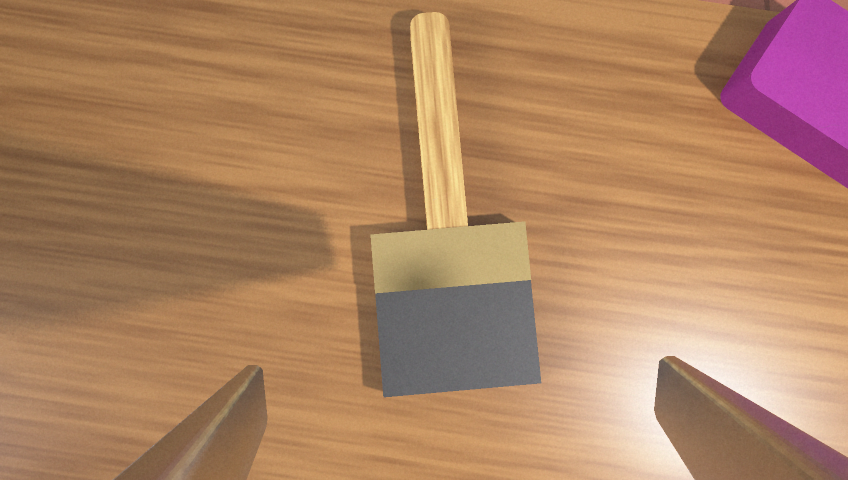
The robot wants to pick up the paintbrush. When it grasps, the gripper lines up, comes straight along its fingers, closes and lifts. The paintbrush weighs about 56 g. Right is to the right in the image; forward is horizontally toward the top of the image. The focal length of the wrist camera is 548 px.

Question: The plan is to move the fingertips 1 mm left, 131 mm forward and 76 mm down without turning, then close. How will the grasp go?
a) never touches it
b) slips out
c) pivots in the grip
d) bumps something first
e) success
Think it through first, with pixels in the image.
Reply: Open fingertips: (322, 26) and (560, 22)
Their height above the table: 42 mm
Way in: clear.
Between the pads: nothing. They close 28 mm short of it.
Answer: a
